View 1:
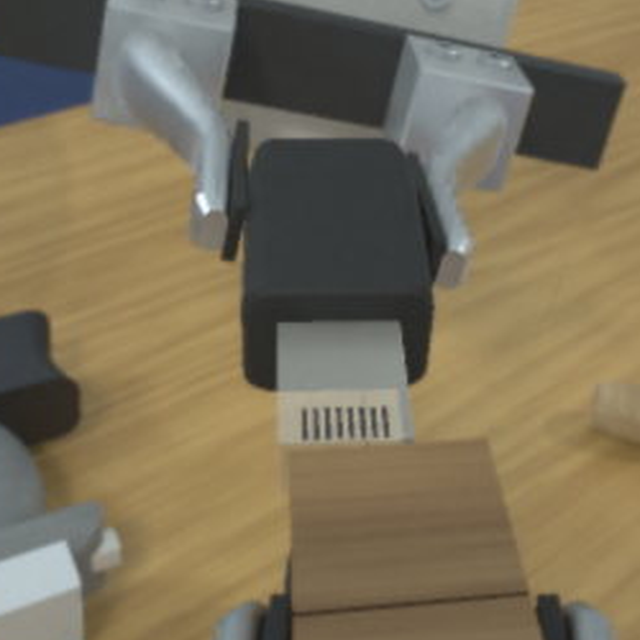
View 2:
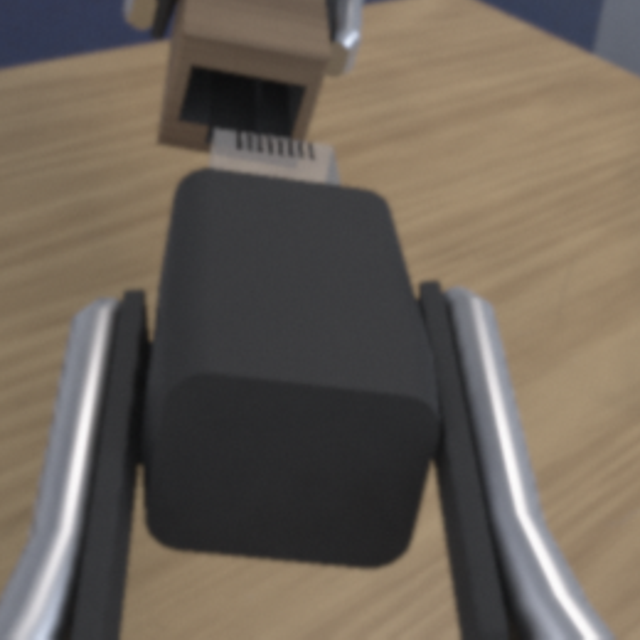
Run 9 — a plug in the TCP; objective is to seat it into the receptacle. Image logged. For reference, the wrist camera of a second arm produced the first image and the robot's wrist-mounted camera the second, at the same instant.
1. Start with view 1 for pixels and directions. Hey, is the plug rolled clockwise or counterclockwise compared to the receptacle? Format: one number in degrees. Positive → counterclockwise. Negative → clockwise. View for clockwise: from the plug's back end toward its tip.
3

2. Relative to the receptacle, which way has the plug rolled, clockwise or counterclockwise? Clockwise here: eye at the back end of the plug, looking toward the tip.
counterclockwise

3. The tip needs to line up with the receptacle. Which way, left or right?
right

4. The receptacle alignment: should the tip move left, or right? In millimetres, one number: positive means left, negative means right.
-3.2

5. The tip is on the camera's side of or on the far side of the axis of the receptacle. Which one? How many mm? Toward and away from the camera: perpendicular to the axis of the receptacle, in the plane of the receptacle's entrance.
far side, 1.3 mm

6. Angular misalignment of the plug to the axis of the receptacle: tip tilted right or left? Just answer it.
left

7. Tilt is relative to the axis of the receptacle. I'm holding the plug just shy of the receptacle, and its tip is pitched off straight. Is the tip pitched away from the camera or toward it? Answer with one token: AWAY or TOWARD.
AWAY

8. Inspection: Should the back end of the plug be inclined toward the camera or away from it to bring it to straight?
The back end should be inclined 11° away from the camera.
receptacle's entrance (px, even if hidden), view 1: (389, 514)
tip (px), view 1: (345, 468)
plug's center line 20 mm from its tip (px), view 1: (335, 308)
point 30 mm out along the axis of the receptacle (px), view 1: (360, 312)
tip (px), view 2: (268, 166)
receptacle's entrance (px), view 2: (242, 103)
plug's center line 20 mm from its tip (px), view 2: (277, 283)
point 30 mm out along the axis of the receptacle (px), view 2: (237, 325)
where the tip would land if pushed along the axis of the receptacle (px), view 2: (267, 120)
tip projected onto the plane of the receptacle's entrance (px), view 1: (351, 532)

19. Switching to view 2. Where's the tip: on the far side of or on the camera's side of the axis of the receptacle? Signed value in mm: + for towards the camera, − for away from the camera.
-2.2

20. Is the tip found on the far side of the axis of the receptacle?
yes

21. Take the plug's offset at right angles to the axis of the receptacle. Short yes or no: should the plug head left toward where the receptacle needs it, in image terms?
Yes
